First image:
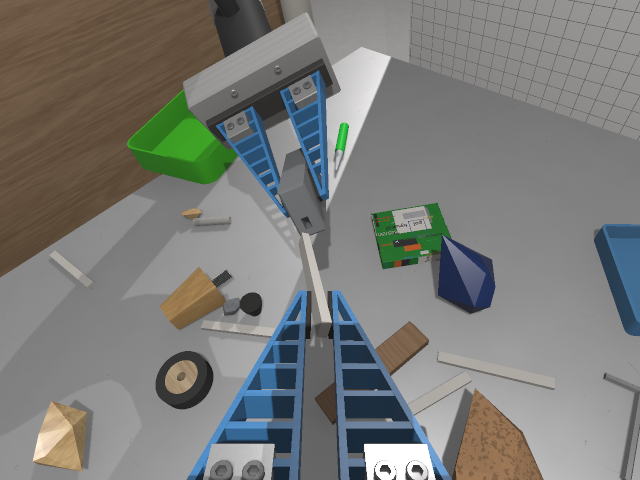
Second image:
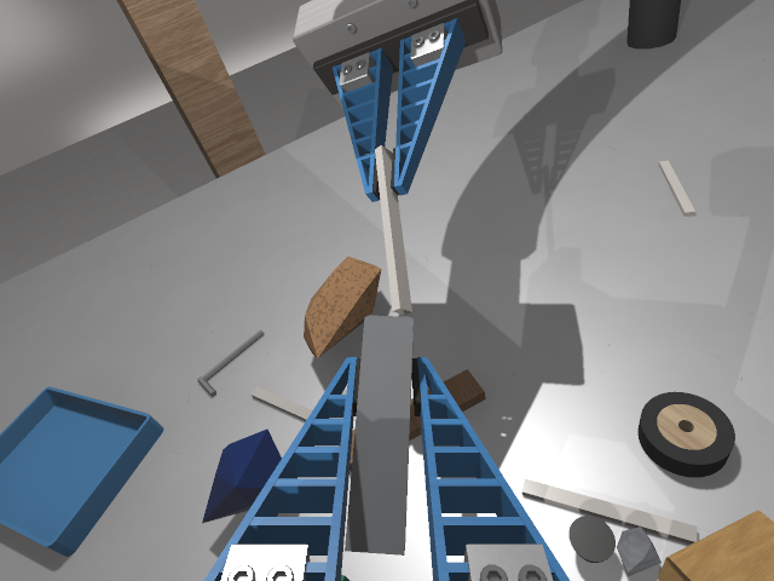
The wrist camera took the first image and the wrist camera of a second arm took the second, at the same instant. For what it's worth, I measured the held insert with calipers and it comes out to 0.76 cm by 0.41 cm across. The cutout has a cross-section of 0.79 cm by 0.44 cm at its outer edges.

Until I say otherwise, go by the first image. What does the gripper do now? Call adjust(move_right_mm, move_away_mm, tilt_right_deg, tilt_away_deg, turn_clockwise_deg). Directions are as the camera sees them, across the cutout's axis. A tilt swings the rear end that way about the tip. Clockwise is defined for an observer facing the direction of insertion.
adjust(1.2, -3.9, -7, 5, -39)
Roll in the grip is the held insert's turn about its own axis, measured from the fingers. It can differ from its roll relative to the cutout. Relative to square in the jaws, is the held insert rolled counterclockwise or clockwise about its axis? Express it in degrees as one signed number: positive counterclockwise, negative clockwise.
-15
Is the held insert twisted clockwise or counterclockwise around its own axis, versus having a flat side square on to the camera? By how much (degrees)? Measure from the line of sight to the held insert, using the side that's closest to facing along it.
clockwise, 26°
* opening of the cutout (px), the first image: [306, 223]
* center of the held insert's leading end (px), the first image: [303, 239]
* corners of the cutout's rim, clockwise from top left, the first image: [300, 219], [307, 216], [312, 227], [306, 229]
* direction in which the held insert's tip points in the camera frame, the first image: [-0.14, -0.43, 0.89]
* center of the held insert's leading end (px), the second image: [402, 311]
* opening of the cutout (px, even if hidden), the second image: [393, 337]
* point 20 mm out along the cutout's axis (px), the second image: [396, 290]
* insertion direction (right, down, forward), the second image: [-0.06, 0.91, -0.41]
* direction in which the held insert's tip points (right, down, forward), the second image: [0.10, 0.91, -0.40]
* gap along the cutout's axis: 12 mm
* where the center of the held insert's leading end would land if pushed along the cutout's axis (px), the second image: [401, 340]
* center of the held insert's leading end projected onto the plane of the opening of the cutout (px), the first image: [304, 228]
